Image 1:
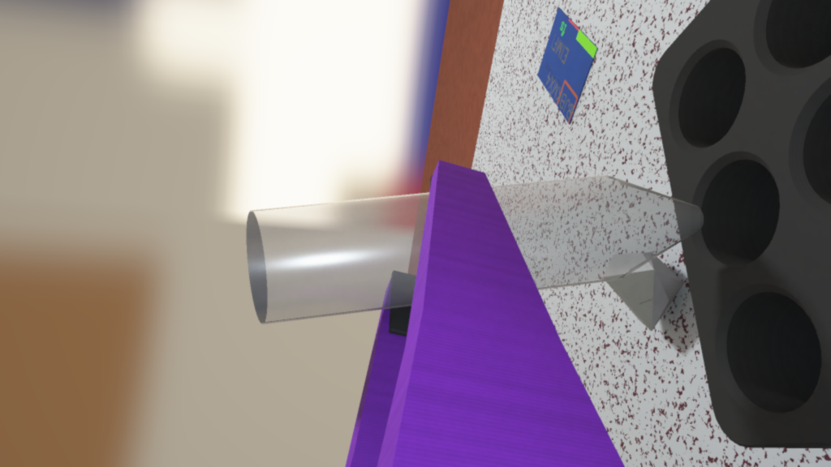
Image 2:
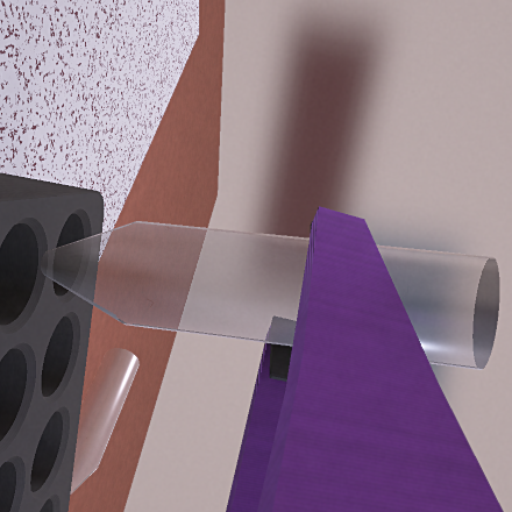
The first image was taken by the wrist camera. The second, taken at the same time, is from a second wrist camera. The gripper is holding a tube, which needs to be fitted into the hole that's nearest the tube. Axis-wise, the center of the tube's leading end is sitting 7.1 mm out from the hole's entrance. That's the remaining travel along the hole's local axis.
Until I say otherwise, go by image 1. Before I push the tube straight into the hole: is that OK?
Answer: No. Swing the tube's rear end 10° up in the image, pivoting on its tip. Shift the tube 2 mm up in the image and 4 mm closer to the camera. Then guide it straight in.
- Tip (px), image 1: [695, 218]
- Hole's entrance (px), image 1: [730, 212]
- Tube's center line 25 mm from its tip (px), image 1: [611, 227]
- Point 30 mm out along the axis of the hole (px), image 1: [629, 203]
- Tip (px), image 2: [48, 263]
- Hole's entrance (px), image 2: [21, 275]
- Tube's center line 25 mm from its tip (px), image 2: [132, 272]
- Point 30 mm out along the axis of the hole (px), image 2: [127, 294]
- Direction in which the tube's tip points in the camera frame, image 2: [-0.99, -0.11, 0.13]
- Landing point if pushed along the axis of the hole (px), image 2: [22, 258]
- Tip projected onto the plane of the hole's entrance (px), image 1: [718, 220]
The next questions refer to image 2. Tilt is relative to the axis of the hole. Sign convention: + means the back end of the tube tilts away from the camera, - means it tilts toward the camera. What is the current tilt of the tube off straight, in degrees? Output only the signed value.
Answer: -10
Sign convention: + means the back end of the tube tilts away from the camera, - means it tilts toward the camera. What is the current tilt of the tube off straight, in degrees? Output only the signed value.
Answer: -10
